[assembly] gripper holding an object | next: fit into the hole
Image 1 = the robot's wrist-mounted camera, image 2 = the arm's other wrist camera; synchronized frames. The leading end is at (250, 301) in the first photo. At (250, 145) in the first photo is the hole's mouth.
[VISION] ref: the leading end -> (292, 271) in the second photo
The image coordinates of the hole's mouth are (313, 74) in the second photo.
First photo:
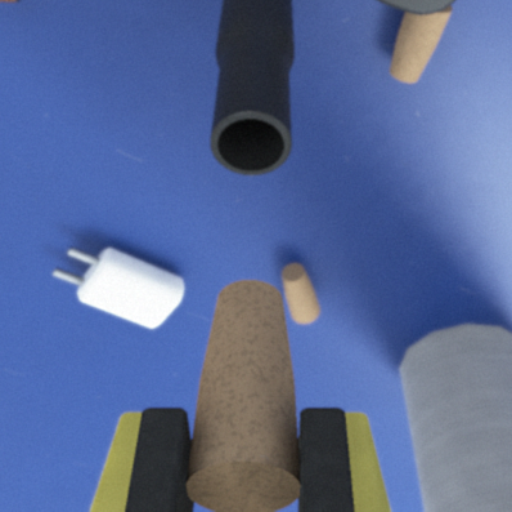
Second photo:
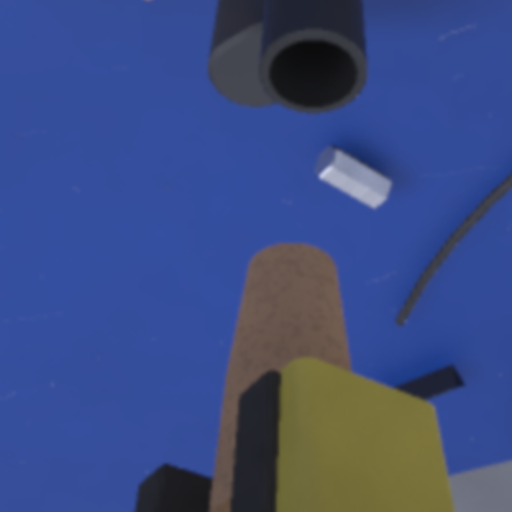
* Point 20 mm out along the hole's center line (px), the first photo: (248, 204)
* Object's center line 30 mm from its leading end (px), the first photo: (244, 470)
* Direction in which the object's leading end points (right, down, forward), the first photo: [0.00, -0.59, 0.81]
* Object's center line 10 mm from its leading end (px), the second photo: (290, 336)
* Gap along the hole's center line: 43 mm
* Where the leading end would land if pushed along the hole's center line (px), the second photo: (297, 71)
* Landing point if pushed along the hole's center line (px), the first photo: (255, 154)
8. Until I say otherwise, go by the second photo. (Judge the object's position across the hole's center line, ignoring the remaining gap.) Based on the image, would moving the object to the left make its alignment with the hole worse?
Yes
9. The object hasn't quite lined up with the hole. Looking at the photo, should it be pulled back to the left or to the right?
It should be pulled back to the right.
